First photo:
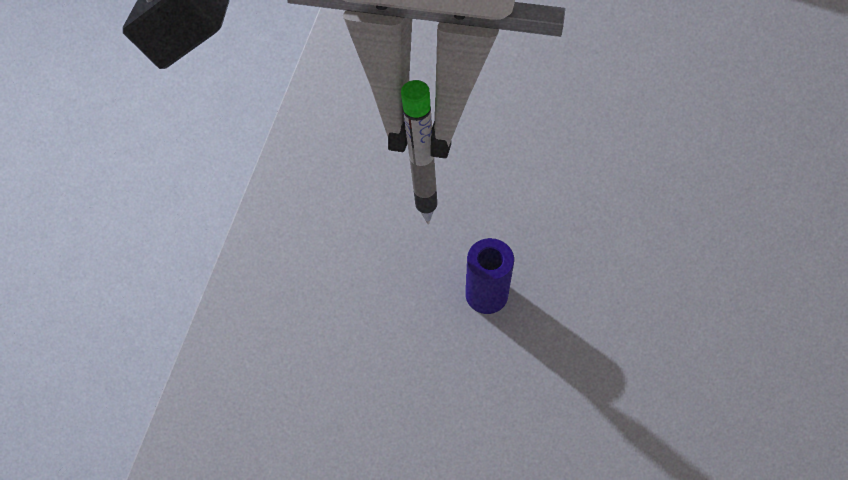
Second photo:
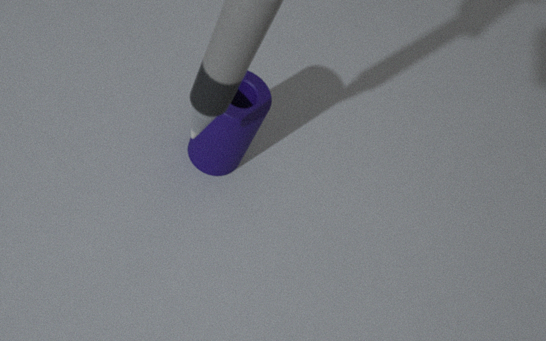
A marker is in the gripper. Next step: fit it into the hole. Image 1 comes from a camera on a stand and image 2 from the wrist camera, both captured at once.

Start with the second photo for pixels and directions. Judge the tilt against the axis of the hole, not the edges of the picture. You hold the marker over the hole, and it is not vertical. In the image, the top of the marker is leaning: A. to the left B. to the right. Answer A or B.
B
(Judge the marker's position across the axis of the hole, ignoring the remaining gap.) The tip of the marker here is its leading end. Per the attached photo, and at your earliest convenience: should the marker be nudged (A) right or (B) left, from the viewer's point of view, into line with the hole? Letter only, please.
A
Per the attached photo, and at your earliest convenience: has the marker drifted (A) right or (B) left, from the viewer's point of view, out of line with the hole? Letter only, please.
B
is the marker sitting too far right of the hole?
no
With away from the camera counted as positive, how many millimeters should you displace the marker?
40.9 mm
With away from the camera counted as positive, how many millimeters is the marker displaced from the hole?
-40.9 mm
